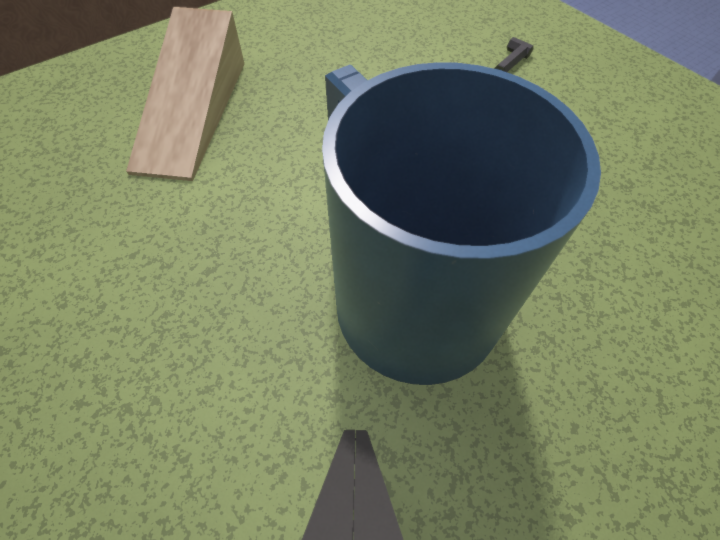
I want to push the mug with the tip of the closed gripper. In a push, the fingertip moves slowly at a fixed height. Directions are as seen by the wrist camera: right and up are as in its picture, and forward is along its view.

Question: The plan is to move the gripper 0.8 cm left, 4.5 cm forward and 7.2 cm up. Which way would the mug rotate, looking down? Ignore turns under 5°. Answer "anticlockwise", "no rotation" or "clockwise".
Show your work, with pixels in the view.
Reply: The push goes from (355, 433) to (337, 230).
In the view, it goes mostly up.
The center of mass is at (421, 243). Projected to the push's height, it's at (418, 255).
The push's line passes left of the center of mass.
Pushing up, left of the center of mass, turns it clockwise.
Answer: clockwise

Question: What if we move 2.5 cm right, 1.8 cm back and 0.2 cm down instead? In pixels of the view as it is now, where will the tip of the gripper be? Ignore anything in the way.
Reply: (441, 463)

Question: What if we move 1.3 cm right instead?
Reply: (393, 433)

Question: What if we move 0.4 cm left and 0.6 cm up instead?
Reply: (344, 415)

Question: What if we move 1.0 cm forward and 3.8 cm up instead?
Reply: (355, 318)
